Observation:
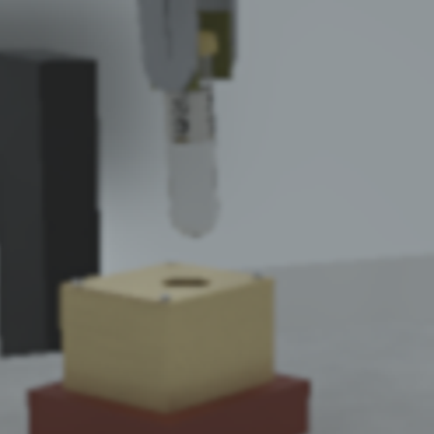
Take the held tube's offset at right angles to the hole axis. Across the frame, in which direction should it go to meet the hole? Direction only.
left

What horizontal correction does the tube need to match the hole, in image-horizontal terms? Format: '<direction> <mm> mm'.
left 4 mm

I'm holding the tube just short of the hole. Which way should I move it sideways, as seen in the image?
Left.

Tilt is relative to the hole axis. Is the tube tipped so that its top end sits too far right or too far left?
left

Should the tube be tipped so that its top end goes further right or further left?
right
